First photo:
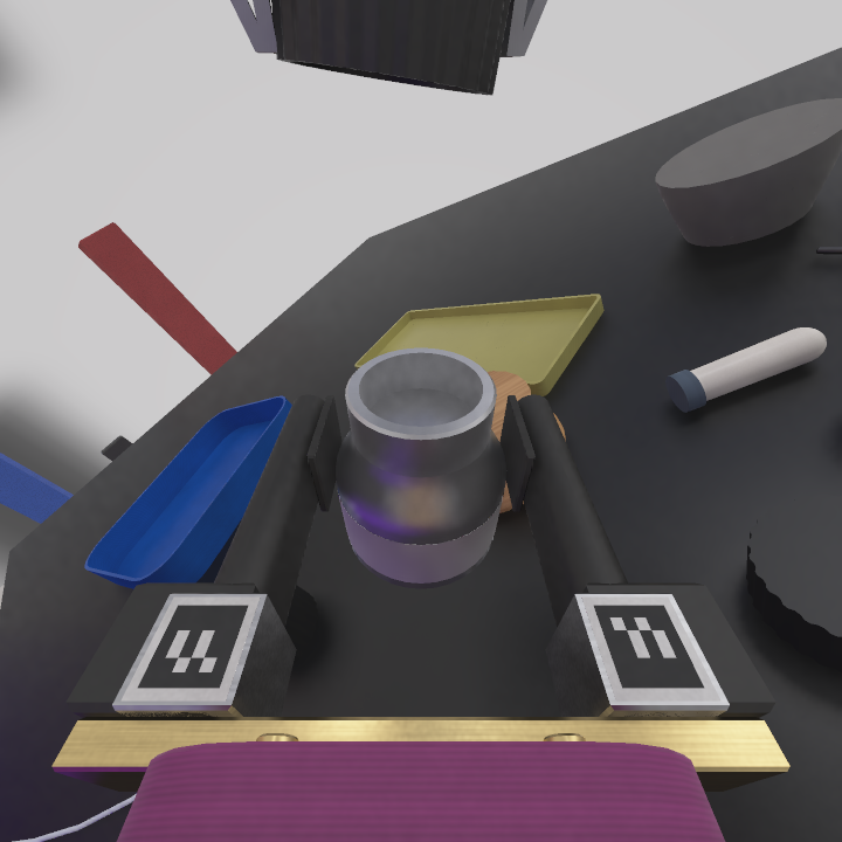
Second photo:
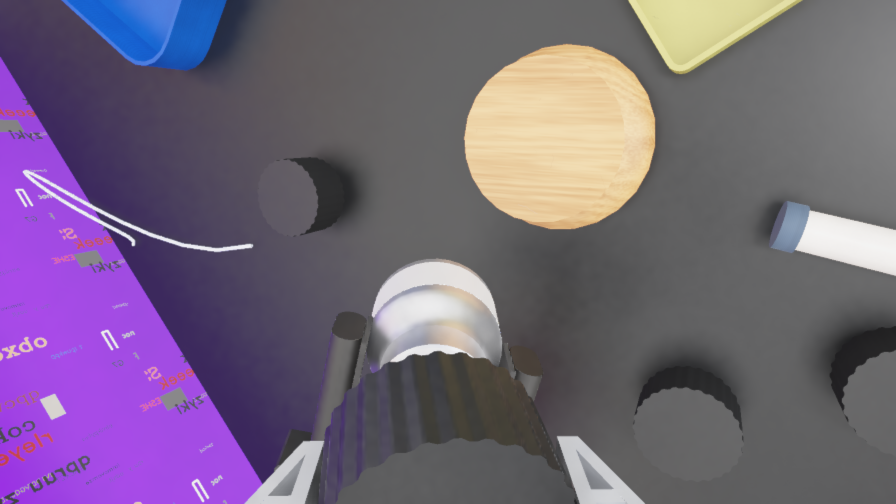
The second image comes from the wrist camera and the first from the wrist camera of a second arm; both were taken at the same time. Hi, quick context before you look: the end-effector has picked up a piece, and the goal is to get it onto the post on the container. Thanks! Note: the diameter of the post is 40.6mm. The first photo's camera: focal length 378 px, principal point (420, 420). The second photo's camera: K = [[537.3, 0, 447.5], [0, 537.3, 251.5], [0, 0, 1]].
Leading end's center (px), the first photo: (388, 78)
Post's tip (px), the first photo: (420, 385)
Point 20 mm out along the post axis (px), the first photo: (420, 315)
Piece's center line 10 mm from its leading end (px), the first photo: (392, 13)
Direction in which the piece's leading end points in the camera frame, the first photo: [-0.12, 0.76, 0.64]
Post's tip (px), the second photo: (434, 396)
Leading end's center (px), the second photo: (433, 443)
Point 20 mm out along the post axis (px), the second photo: (433, 435)
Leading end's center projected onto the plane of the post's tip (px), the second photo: (434, 312)
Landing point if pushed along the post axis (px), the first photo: (399, 328)
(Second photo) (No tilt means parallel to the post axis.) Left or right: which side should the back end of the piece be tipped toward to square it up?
Left
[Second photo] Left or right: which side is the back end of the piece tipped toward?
Right
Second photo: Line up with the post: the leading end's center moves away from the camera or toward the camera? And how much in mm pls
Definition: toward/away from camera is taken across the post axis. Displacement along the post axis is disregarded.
Away, 32.8 mm
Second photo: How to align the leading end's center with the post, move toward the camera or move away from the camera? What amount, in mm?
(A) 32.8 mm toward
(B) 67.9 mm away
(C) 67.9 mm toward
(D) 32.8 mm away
D
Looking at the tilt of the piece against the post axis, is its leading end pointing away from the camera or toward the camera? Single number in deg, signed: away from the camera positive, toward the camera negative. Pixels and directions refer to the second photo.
-1
